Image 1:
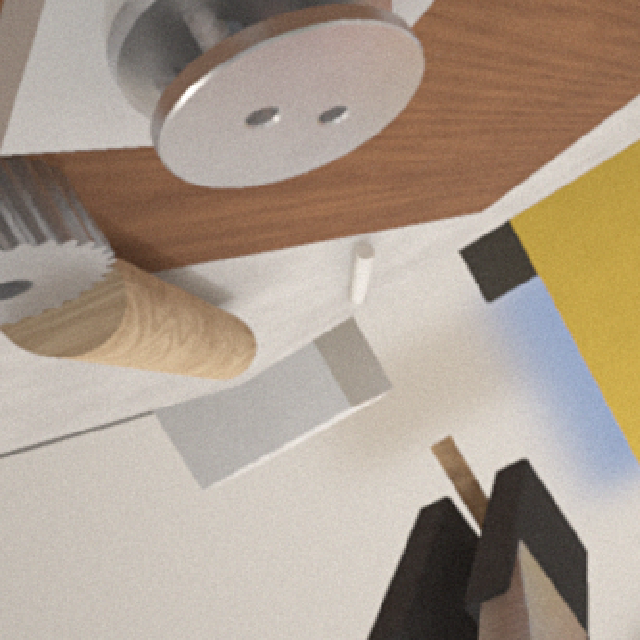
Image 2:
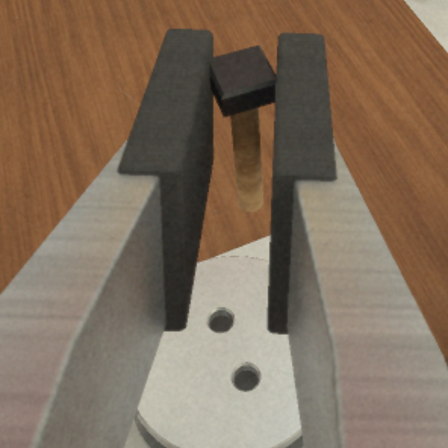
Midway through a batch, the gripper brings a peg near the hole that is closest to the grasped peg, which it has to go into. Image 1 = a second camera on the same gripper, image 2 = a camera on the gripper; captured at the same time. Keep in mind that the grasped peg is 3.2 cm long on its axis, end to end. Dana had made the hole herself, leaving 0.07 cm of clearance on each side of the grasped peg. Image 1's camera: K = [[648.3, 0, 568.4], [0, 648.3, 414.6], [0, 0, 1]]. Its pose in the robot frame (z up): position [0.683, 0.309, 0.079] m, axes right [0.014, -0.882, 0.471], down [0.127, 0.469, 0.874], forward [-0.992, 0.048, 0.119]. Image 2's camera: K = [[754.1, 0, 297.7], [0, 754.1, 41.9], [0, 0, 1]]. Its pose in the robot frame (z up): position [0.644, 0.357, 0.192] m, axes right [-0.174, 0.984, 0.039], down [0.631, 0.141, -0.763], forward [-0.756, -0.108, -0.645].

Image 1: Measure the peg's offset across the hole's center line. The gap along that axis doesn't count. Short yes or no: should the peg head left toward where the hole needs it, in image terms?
No
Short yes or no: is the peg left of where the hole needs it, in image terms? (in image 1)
Yes
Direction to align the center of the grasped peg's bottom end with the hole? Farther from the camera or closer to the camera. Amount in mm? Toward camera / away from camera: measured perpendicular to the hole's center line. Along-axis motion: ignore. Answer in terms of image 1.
closer, 1 mm
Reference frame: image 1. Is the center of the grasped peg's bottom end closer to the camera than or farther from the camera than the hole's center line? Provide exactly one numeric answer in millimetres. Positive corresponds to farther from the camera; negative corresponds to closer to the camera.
1
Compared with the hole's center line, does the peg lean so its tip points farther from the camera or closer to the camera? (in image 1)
farther
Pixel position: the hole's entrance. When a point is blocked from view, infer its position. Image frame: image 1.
(263, 118)
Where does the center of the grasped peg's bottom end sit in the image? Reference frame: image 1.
(440, 441)
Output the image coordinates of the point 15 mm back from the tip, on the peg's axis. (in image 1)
(481, 509)
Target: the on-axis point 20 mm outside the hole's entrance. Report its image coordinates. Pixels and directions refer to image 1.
(323, 223)
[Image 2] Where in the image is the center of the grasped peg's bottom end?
(250, 201)
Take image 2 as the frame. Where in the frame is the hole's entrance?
(246, 376)
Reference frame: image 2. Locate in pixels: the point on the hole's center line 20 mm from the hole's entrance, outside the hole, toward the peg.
(245, 331)
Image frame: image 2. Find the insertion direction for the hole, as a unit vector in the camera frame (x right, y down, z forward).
[-0.04, 0.76, 0.65]
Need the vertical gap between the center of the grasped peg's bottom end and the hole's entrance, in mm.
64 mm
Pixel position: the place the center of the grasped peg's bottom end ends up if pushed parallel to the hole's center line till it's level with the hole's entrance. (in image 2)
(251, 376)
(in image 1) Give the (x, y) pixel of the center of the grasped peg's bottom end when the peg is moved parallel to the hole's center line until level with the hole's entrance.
(258, 122)
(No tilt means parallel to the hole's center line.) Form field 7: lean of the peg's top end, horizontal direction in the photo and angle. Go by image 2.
Left, 2°
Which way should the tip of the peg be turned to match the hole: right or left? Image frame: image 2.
Left
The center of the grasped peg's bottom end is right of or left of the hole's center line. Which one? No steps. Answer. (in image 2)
right
